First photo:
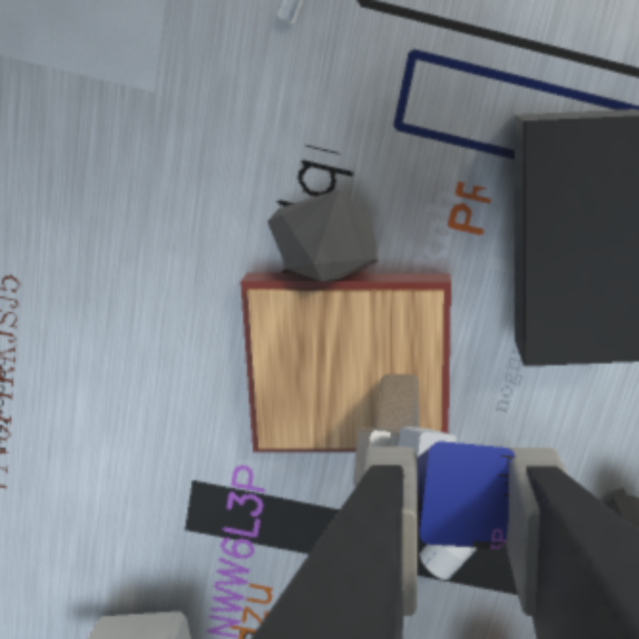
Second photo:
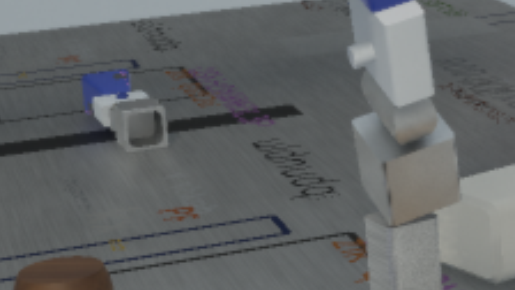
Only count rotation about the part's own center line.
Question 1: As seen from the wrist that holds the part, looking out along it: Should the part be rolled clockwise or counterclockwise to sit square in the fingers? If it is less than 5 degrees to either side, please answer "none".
counterclockwise
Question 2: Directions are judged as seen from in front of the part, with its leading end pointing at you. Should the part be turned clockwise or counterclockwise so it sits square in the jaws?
clockwise
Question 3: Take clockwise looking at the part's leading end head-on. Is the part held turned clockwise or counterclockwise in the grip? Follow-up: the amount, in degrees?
counterclockwise, 6 degrees
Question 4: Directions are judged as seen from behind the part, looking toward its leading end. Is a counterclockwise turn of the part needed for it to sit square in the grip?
yes
